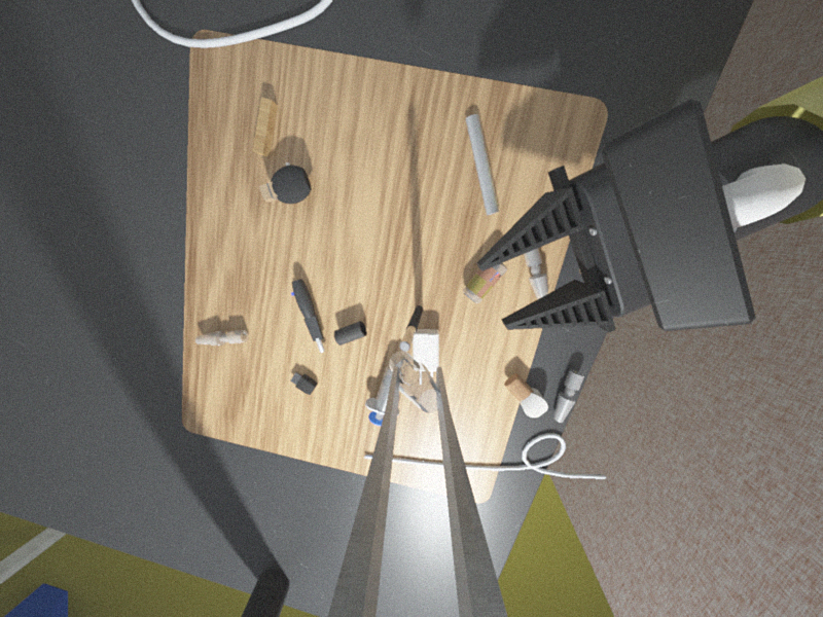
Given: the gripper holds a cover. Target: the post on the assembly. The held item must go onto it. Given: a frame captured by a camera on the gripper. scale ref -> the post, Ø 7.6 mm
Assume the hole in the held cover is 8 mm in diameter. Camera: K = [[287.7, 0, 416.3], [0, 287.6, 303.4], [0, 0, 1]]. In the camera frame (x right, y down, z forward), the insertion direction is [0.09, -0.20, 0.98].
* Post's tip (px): x=404, y=346
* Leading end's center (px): x=401, y=362
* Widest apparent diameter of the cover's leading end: 25 px
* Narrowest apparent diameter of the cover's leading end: 23 px
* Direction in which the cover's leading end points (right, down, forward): [-0.25, -0.06, 0.97]
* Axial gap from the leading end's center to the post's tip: 0.0323 m
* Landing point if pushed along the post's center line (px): x=407, y=344
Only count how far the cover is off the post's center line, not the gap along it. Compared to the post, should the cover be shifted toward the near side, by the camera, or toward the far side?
Toward the far side, 2.4 mm.
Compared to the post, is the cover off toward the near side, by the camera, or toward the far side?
Toward the near side, 2.4 mm.
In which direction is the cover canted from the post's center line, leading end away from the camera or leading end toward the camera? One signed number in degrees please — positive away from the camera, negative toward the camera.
+15
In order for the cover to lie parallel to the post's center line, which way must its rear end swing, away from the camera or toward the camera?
Away
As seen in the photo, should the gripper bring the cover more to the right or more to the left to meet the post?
It should bring it more to the left.
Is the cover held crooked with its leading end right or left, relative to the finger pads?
Left
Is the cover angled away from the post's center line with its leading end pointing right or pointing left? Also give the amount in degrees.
Left, 16°
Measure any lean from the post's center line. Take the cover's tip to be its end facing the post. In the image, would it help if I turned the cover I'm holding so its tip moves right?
Yes
